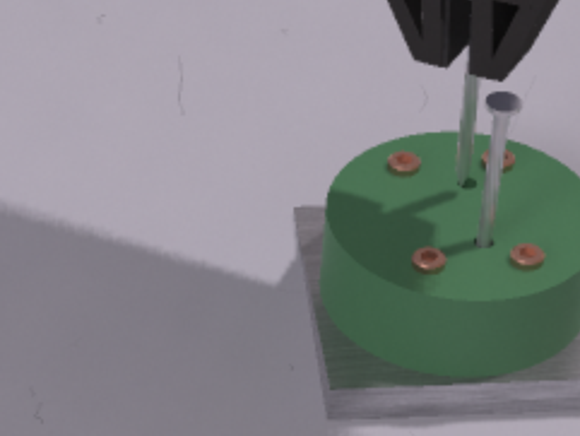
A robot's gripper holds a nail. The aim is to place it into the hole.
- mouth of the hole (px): [467, 183]
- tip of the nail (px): [461, 186]

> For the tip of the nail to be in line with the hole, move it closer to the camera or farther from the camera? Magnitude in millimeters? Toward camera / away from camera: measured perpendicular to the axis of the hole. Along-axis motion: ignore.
2.6 mm farther

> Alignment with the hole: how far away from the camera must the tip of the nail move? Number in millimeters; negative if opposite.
2.6

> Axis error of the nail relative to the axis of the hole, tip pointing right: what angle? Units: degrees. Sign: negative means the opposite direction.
1
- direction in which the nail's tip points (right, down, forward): [0.04, 0.64, 0.77]

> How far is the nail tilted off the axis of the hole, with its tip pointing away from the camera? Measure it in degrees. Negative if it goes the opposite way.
7

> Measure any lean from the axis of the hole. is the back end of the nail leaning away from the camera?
no
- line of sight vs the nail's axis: 47 deg
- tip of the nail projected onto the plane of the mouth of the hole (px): [460, 191]
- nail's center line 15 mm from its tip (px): [468, 119]
